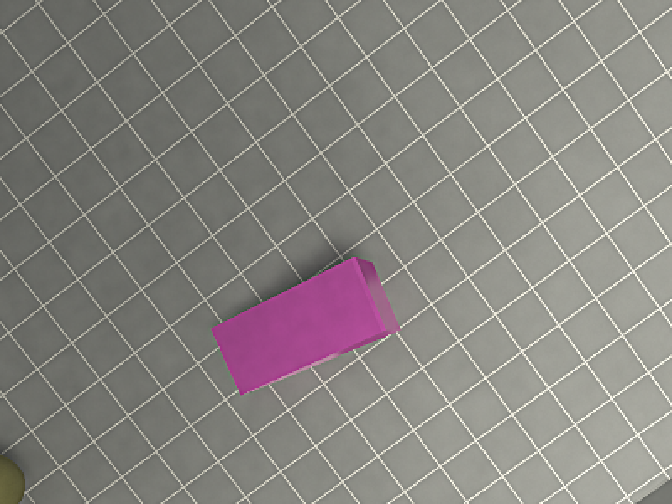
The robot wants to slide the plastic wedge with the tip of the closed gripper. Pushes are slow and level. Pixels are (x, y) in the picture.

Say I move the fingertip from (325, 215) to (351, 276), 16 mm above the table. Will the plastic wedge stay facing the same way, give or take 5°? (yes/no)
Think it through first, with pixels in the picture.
In the picture, it goes mostly down.
The center of mass is at (321, 320). Projected to the push's height, it's at (315, 320).
The push's line passes right of the center of mass.
Pushing down, right of the center of mass, turns it clockwise.
Answer: no
